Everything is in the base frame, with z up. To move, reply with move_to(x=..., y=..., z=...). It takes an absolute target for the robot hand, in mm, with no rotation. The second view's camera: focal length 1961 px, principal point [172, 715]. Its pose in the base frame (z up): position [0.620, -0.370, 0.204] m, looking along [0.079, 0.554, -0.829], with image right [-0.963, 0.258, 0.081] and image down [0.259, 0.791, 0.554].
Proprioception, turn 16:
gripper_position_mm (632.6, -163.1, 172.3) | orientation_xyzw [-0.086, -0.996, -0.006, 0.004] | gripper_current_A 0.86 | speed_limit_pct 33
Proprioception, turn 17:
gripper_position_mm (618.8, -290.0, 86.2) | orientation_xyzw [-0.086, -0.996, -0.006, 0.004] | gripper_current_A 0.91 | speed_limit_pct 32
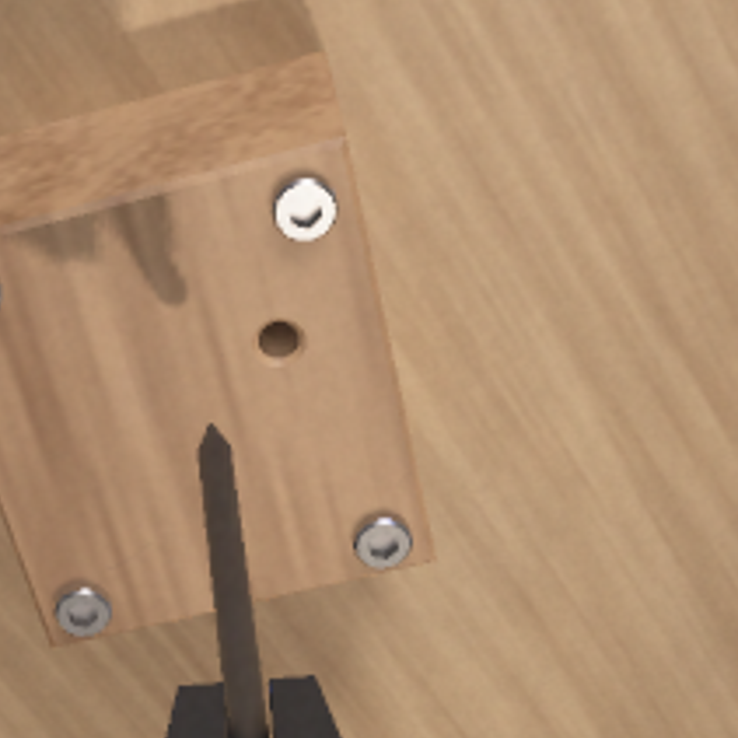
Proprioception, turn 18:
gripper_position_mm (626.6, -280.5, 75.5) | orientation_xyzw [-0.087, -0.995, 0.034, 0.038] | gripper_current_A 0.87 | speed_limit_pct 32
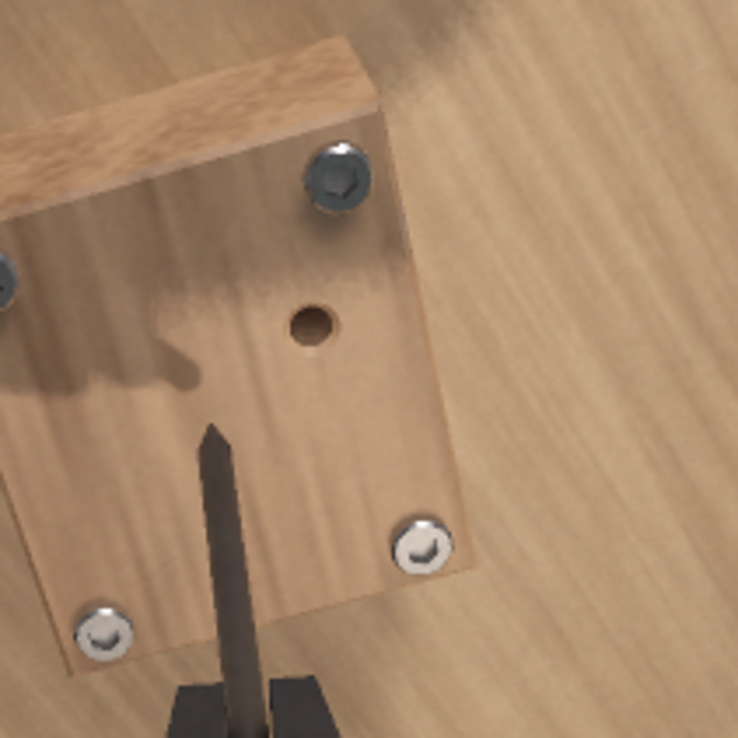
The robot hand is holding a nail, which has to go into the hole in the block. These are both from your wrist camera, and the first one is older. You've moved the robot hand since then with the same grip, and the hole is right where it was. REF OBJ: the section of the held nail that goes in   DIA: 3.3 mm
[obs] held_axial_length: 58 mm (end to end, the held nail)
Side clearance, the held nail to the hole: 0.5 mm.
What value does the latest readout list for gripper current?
0.87 A
